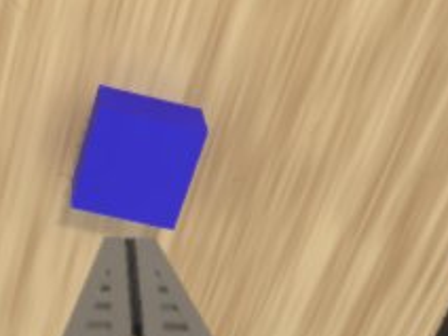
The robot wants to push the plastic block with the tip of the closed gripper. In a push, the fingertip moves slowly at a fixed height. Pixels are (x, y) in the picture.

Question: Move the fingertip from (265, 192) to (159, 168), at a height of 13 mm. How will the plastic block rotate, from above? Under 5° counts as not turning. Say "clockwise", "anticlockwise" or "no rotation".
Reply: no rotation
